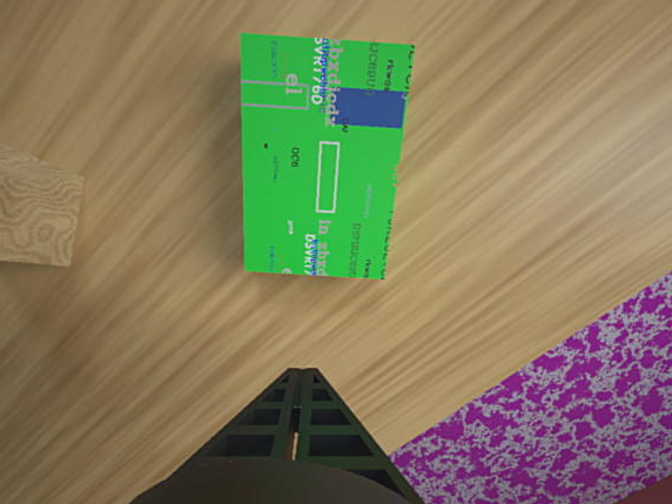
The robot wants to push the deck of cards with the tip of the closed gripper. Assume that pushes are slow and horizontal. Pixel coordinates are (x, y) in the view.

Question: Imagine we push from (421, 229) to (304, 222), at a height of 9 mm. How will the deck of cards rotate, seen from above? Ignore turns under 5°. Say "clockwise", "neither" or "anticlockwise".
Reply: clockwise
